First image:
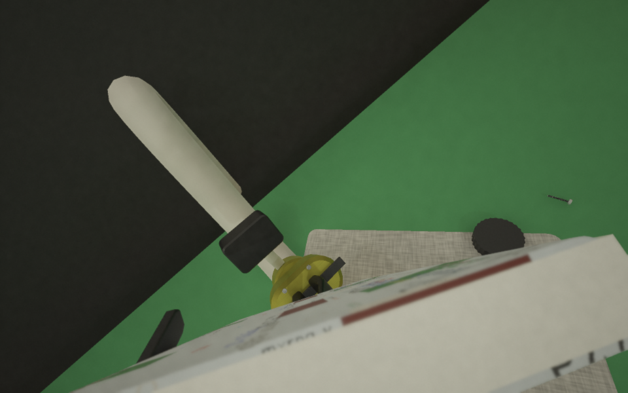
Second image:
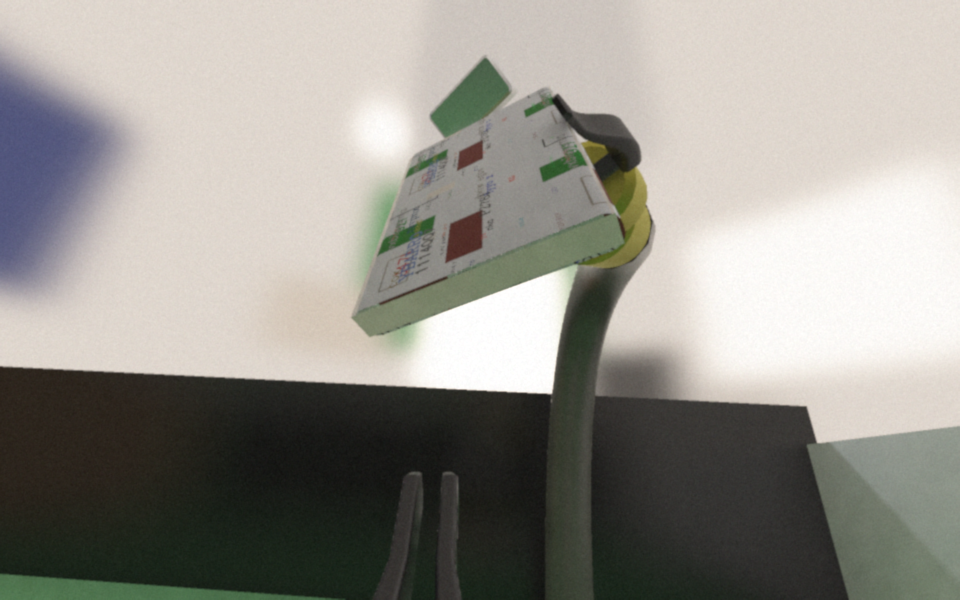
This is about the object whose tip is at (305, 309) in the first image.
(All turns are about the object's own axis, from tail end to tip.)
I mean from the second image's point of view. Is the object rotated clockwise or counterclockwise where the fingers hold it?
Clockwise
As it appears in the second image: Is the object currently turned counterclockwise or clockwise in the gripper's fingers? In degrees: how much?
Clockwise, 16.9 degrees
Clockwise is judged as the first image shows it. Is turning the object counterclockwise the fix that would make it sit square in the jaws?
No
